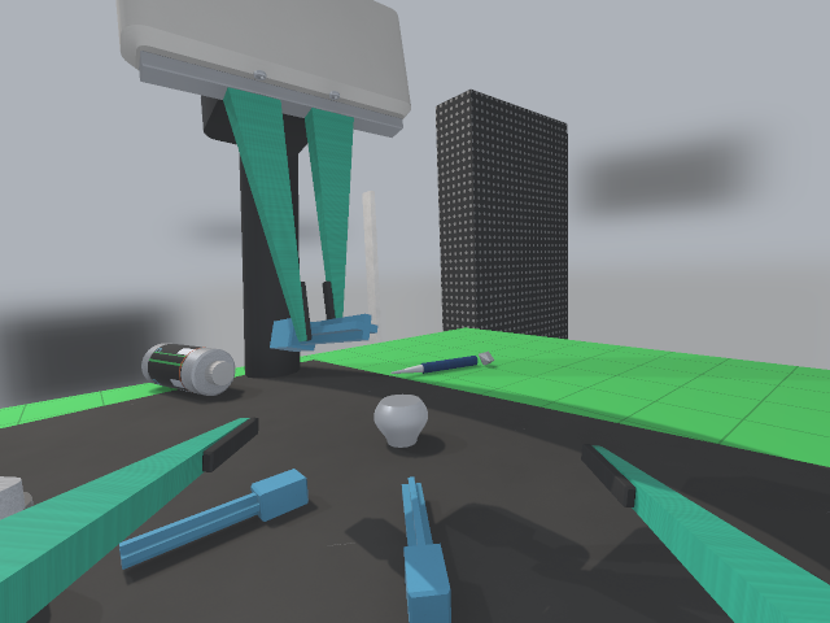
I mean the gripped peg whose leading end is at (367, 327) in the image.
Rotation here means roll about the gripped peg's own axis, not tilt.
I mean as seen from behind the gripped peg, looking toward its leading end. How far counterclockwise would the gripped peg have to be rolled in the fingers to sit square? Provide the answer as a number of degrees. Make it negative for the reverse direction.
-15
